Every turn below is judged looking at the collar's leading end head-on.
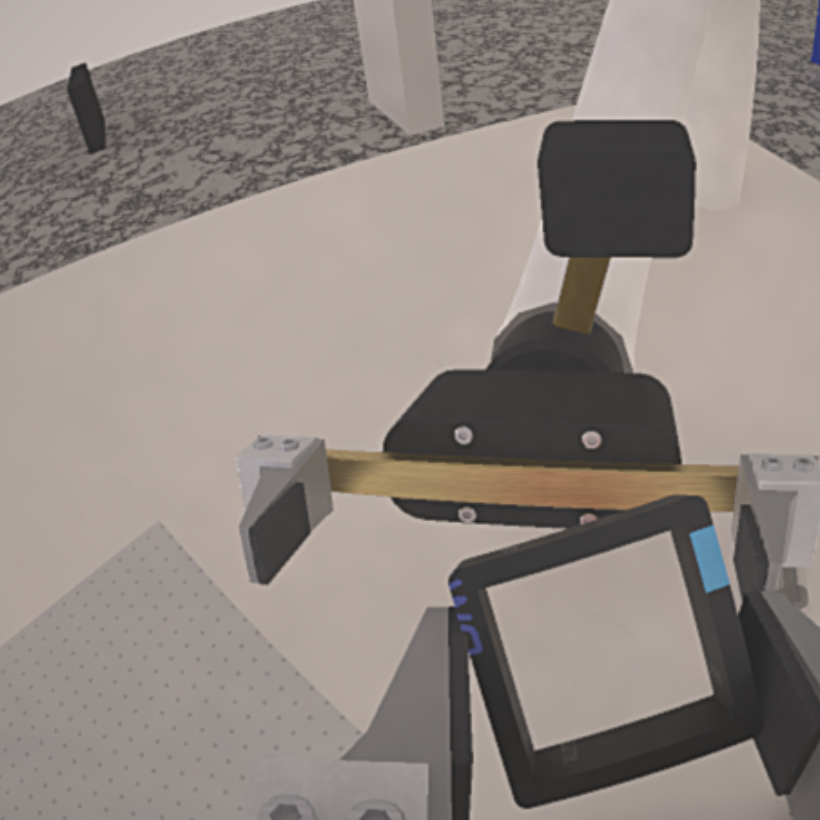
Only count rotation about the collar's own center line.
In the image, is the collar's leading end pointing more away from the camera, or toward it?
Away

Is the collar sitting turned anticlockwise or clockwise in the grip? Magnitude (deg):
16° clockwise

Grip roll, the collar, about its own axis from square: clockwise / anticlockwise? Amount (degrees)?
16° clockwise
